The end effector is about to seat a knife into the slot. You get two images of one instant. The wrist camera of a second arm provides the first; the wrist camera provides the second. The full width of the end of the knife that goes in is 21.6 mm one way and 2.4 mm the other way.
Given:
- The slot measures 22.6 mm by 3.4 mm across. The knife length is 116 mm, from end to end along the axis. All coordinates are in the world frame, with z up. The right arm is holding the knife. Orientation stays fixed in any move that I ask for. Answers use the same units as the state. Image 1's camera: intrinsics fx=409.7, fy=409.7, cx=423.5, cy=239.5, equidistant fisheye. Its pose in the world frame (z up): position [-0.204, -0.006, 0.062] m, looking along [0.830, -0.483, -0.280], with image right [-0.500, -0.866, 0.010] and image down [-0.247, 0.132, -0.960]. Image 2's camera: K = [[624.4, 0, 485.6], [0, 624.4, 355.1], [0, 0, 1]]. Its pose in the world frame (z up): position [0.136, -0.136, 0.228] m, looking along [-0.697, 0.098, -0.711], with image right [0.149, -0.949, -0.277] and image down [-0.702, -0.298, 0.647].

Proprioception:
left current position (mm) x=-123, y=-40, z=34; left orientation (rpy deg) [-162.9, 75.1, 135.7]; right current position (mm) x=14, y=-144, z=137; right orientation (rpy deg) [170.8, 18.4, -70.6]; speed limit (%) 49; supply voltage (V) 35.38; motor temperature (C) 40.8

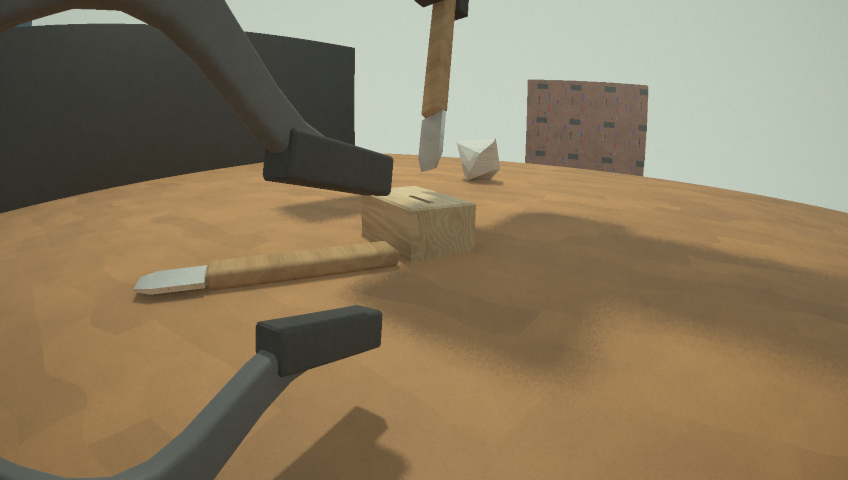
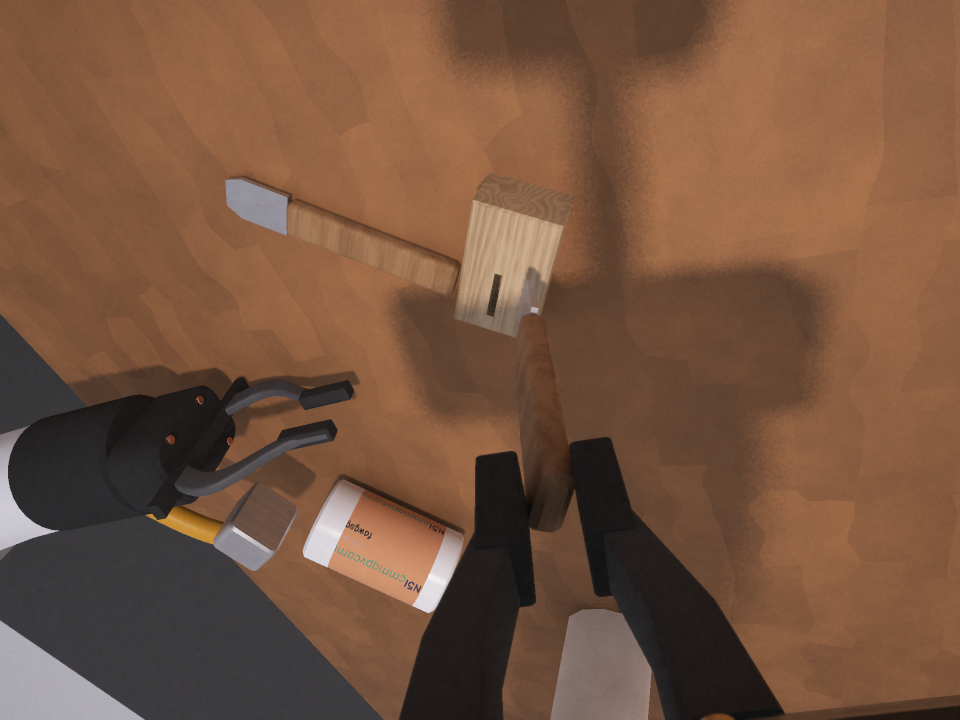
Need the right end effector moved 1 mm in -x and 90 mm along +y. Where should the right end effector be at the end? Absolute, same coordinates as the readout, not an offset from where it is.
x=13, y=-54, z=137
